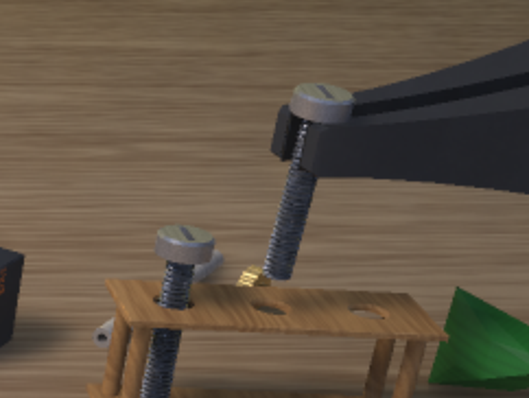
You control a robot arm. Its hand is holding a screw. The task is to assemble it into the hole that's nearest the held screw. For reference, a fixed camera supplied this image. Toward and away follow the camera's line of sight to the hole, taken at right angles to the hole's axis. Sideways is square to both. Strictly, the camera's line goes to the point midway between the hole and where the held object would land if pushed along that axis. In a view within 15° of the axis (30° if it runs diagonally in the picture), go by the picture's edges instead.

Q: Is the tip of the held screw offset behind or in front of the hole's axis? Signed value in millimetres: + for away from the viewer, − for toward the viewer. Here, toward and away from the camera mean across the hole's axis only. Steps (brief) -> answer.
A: Tip at [276, 275], hole at [271, 306]
Gap along the axis ≈ 9.0 mm
Pushed straight in, it lands at [269, 306]
Its miss has a component of 0.1 px away from the viewer
Scale that way ≈ 1.32 px/mm
Offset = 0.1 / 1.32 = 0.1 mm
Answer: 0.1
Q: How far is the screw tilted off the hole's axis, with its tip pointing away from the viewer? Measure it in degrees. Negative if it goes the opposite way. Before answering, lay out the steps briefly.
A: Tip at [276, 275]
50 mm back along its center line: [322, 100]
If it were straight, that would be at [315, 97]
The difference has a component of 2.3 px toward the viewer
At about 1.02 px/mm, that's 2.3 / 1.02 = 2.3 mm
Its back end leans asin(2.3 / 50) = 3° that way, so its tip points away from the viewer
Answer: 3
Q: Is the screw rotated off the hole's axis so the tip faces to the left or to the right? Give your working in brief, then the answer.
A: Tip at [276, 275]
50 mm back along its center line: [322, 100]
If it were straight, that would be at [315, 97]
The difference has a component of 7.5 px to the right
At about 4.07 px/mm, that's 7.5 / 4.07 = 1.8 mm
Its back end leans asin(1.8 / 50) = 2° that way, so its tip points to the left
Answer: left
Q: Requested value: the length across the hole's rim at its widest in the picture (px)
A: 36 px
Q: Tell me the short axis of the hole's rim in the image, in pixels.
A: 12 px
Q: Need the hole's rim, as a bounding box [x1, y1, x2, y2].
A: [253, 299, 289, 313]
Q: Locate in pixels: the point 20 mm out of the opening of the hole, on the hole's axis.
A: [286, 238]
